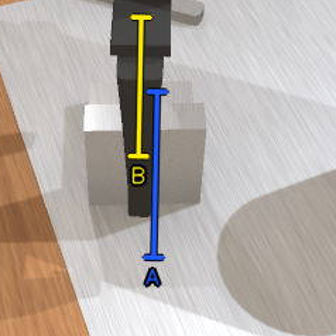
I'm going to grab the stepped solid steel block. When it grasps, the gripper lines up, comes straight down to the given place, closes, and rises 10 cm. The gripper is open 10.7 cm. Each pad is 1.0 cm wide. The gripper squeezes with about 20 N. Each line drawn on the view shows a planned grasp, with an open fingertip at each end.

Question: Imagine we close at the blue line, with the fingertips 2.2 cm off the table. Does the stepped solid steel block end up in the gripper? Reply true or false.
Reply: true
